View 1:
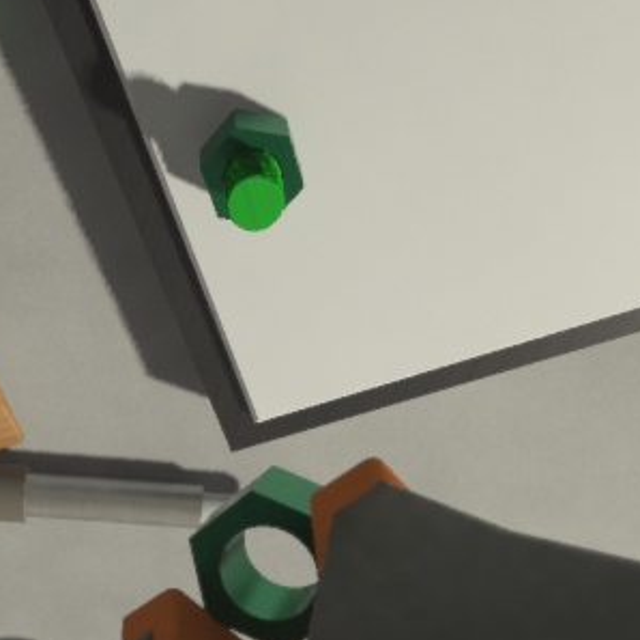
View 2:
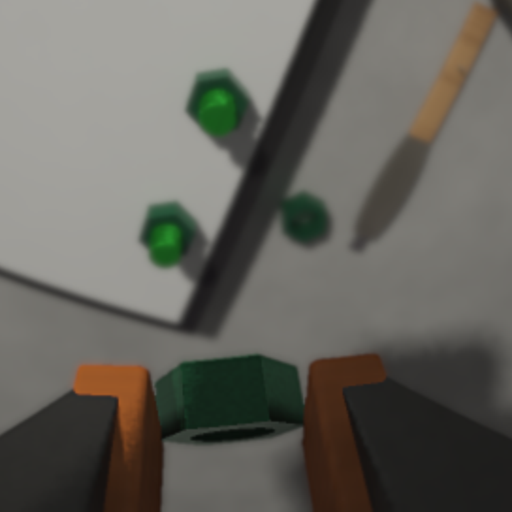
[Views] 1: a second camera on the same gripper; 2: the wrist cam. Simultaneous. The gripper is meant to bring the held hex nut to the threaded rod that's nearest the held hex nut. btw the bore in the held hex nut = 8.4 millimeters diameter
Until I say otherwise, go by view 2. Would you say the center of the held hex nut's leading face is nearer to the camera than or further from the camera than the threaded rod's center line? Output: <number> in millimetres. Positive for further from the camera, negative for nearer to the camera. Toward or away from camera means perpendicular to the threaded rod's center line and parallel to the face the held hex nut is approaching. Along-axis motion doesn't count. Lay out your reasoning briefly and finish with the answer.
View 2: leading end at [225, 373], threaded rod at [217, 120]
View 1: leading end at [289, 543], threaded rod at [255, 204]
Let g be the gap along the axis, d the offset away from view 2's camera, and s the offset to the right in view 2
s ≈ -0.1 mm
In view 2 it looks 26.2 mm out along the axis: 0.39 g + 0.92 d = 26.2
In view 1 it looks 28.3 mm out along the axis: 0.42 g - 0.76 d + 0.5 s = 28.3
Solving: g = 67.4 mm, d = -0.1 mm
So: -0.1

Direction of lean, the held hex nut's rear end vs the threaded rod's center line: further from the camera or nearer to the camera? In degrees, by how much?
27° further

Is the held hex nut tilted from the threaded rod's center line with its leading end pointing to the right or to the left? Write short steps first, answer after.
Leading end at [225, 373]
10 mm back along its center line: [236, 465]
If it were straight, that would be at [229, 450]
The difference has a component of 6.9 px to the right
At about 10.84 px/mm, that's 6.9 / 10.84 = 0.6 mm
Its rear end leans asin(0.6 / 10) = 3° that way, so its leading end points to the left
So: Left

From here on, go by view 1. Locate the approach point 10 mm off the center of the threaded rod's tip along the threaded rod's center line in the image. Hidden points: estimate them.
[258, 239]

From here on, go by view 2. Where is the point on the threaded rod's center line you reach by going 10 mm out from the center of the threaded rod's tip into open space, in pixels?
[218, 140]

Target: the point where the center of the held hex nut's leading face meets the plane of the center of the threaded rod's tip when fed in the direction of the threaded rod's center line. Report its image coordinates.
[217, 120]

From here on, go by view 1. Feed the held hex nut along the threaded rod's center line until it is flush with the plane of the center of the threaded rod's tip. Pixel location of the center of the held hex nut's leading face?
[255, 204]

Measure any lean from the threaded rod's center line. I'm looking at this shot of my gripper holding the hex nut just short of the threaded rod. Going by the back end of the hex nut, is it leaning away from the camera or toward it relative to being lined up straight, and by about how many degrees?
Toward the camera, 21°

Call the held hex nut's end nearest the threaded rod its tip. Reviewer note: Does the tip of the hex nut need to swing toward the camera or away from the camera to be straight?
The tip needs to swing 21° toward the camera.
